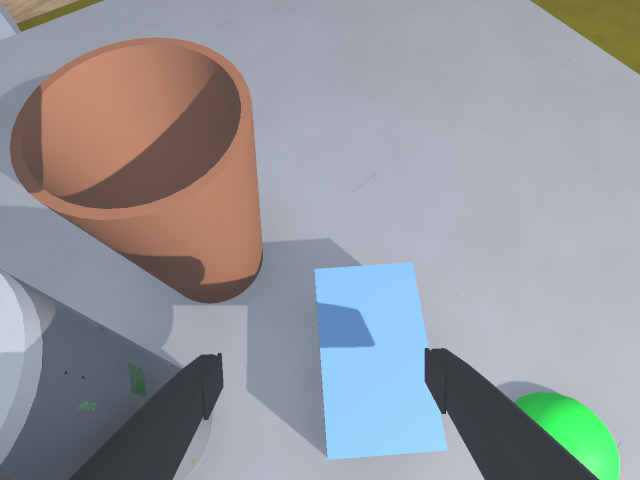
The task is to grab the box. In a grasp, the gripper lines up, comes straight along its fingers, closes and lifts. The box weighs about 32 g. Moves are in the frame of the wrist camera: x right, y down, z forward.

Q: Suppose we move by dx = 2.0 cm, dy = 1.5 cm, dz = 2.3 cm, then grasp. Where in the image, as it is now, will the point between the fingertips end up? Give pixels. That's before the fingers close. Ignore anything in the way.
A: [375, 388]

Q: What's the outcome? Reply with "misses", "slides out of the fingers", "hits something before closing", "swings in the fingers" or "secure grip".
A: secure grip

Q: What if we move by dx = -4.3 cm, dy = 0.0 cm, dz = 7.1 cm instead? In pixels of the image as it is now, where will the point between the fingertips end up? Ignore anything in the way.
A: [235, 323]

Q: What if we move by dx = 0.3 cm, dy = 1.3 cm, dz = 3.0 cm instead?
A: [329, 376]

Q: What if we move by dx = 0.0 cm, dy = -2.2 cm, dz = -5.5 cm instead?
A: [326, 339]

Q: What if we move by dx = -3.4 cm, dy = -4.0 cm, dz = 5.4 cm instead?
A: [249, 243]

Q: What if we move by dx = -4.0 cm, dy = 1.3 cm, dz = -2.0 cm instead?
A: [179, 437]

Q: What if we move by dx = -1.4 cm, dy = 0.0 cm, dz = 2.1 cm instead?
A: [286, 349]

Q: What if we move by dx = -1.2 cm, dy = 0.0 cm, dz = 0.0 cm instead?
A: [286, 367]
